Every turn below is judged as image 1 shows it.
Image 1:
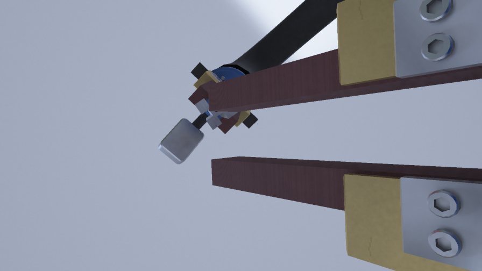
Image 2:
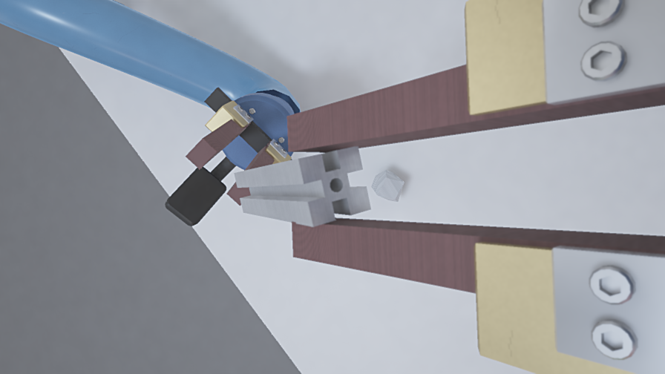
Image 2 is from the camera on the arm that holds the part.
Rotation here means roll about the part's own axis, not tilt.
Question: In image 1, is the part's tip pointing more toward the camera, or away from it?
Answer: Toward

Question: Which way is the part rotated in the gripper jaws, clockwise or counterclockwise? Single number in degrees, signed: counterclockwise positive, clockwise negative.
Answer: -11
